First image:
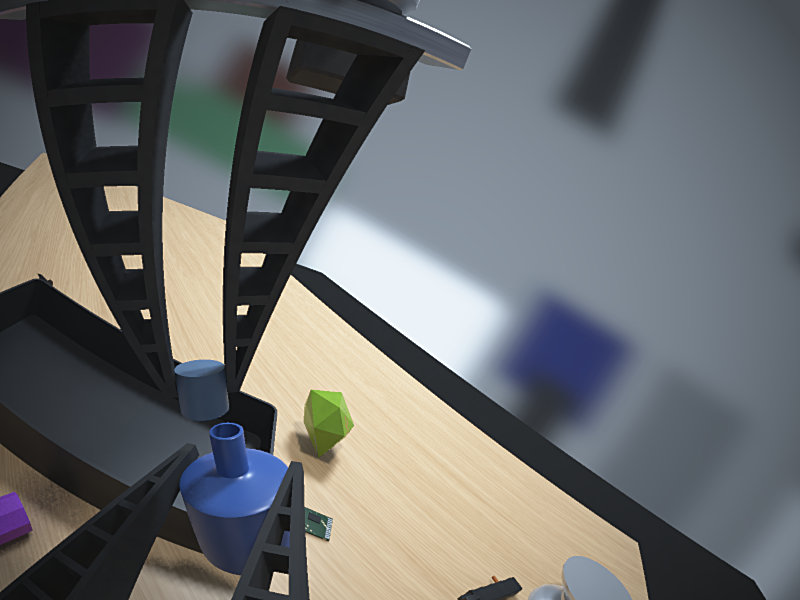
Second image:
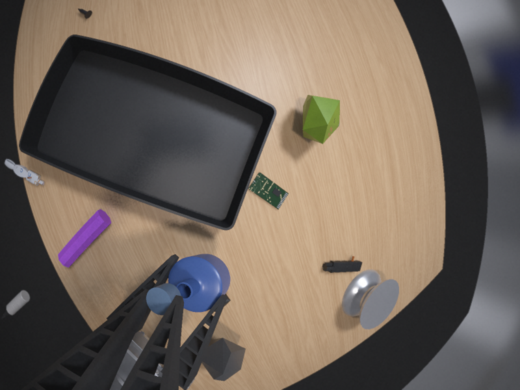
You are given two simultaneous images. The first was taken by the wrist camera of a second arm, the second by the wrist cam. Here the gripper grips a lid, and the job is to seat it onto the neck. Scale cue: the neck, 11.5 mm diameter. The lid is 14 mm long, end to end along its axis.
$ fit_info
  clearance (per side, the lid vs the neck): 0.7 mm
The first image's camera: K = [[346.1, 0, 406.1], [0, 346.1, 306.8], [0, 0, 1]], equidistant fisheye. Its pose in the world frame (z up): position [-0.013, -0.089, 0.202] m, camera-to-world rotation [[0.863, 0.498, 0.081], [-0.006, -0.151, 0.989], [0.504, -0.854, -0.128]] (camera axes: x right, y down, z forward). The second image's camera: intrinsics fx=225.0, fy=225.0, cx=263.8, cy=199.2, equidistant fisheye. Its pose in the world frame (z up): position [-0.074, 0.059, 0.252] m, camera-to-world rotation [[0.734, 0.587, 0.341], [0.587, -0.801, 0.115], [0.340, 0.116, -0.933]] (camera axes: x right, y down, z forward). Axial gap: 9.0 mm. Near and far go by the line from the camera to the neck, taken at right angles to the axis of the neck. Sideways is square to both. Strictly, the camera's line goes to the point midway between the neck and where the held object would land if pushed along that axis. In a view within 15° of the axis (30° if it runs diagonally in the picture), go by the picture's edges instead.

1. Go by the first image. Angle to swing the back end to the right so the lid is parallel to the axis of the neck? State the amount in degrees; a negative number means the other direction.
0

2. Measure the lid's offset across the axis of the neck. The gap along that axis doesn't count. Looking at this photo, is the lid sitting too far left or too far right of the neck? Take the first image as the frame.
It's sitting too far left.

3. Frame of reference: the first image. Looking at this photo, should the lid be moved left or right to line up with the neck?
It should be moved right.

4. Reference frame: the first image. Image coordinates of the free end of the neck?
[225, 430]

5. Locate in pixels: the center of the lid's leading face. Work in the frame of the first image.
[205, 409]

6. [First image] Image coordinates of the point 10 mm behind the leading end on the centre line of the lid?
[200, 379]

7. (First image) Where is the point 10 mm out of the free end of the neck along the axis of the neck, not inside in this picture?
[221, 402]

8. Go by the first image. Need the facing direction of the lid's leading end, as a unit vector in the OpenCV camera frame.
[-0.05, 0.99, 0.16]

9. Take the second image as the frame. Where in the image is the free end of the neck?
[183, 291]

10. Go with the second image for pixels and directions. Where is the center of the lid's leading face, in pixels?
[169, 295]

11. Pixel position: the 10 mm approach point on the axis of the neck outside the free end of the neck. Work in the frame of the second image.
[177, 294]

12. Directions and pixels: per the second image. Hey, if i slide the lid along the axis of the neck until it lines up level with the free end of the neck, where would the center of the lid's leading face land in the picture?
[175, 292]

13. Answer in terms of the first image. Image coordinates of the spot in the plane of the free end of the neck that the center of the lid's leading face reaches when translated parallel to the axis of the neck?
[209, 435]

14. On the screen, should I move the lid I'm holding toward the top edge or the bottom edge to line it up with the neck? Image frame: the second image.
top

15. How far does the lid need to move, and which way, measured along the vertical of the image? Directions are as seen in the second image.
1 mm toward the top
